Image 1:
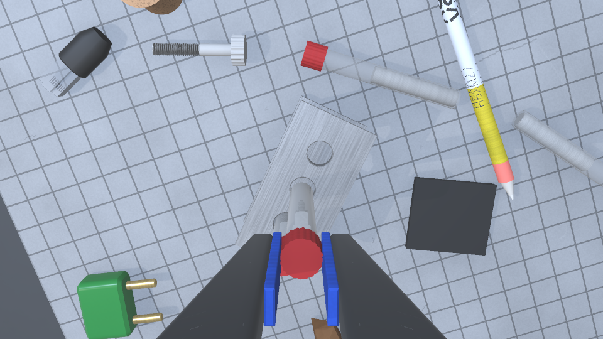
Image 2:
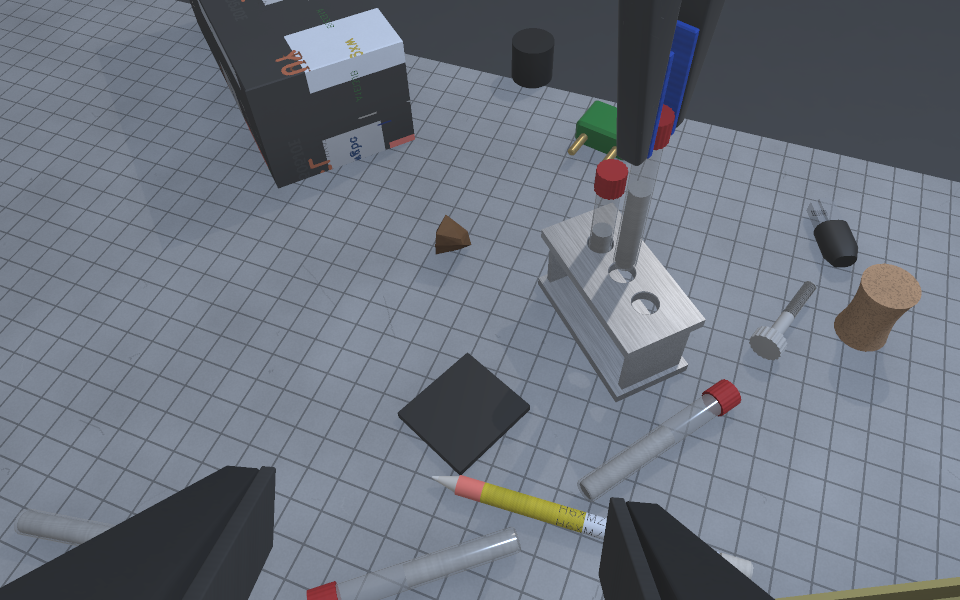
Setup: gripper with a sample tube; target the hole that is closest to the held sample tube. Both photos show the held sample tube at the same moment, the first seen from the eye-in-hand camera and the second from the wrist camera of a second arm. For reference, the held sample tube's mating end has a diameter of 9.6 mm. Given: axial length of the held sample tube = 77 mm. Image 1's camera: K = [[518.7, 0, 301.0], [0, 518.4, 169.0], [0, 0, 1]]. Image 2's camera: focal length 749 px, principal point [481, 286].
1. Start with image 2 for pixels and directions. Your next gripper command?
It's lined up and straight, so guide it straight in.
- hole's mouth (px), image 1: [302, 189]
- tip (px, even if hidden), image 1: [301, 192]
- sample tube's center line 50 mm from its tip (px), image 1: [301, 229]
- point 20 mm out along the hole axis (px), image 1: [302, 201]
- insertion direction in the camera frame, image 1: [0.00, -0.19, 0.98]
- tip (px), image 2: [624, 262]
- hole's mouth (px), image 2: [622, 271]
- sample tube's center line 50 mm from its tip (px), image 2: [643, 173]
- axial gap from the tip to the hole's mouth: 5.5 mm
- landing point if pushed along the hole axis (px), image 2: [622, 271]
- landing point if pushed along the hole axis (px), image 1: [301, 189]
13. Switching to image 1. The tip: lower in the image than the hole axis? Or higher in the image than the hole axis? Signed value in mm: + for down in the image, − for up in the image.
0.0
